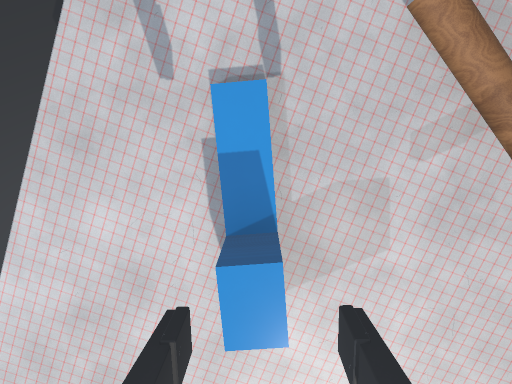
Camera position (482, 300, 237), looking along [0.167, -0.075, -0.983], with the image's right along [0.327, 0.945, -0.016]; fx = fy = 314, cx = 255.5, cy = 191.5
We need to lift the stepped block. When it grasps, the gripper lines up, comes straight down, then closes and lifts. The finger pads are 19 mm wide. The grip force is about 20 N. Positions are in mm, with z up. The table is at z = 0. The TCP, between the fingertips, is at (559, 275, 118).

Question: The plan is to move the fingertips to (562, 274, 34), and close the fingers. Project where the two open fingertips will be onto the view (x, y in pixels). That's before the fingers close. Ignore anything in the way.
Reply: (218, 258) and (309, 257)

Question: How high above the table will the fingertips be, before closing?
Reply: 34 mm

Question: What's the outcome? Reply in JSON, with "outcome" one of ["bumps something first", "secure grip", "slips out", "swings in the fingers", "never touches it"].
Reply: {"outcome": "secure grip"}
